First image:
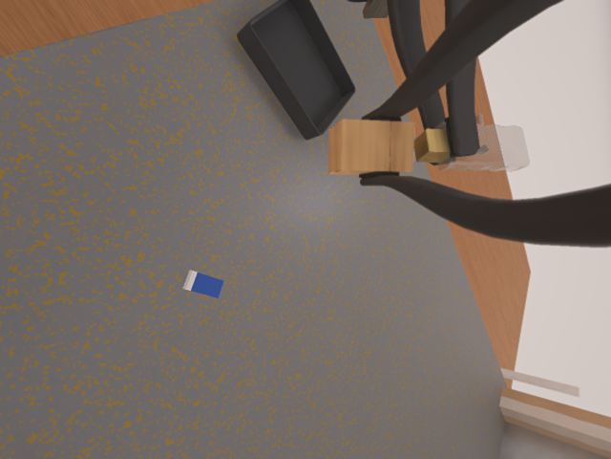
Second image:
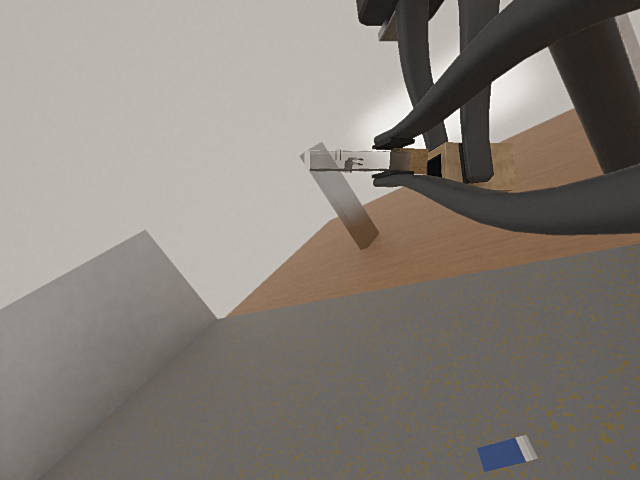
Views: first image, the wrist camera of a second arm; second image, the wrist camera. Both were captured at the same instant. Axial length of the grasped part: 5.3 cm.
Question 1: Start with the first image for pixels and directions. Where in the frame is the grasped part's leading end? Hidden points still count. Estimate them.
[420, 145]
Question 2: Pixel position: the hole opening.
[402, 150]
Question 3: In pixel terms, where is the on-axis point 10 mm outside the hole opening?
[421, 151]
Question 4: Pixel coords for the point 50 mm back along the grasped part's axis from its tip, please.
[513, 148]
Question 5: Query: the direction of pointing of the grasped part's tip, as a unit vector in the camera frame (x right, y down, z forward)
[-0.98, 0.02, -0.18]
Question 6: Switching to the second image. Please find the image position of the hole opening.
[433, 172]
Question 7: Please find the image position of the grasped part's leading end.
[421, 161]
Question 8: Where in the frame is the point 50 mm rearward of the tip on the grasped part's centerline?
[314, 160]
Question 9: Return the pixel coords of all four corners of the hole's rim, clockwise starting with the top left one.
[426, 162], [440, 154], [441, 182], [427, 188]
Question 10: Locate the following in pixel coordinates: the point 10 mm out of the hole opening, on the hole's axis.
[413, 172]
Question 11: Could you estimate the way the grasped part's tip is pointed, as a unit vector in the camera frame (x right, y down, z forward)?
[0.99, -0.03, 0.15]
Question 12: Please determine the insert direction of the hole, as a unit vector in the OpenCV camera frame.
[0.99, -0.03, 0.15]
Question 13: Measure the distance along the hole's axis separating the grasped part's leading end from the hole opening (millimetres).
6.5 mm
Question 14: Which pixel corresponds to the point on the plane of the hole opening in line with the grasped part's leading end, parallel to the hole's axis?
[435, 161]
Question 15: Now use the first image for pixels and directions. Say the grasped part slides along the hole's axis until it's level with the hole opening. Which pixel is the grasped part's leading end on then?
[407, 145]
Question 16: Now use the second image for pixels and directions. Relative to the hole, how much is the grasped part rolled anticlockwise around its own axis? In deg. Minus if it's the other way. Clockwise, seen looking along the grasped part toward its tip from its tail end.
-18
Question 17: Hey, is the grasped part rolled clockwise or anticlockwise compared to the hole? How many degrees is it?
clockwise, 18 deg
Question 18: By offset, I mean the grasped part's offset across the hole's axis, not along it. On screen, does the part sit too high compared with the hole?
Yes
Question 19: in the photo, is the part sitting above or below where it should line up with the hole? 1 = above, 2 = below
1
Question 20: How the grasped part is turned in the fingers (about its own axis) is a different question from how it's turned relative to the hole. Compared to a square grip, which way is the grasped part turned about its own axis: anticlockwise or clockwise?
clockwise
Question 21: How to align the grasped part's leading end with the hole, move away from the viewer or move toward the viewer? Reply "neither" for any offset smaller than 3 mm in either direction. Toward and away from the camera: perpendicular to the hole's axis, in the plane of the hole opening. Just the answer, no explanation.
neither
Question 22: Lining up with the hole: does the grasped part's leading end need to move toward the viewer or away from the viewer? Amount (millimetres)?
away, 0.4 mm
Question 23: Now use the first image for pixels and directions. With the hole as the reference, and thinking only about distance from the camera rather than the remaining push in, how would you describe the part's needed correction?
Further from the camera
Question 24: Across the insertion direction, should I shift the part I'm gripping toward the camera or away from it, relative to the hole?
I should shift it away from the camera.
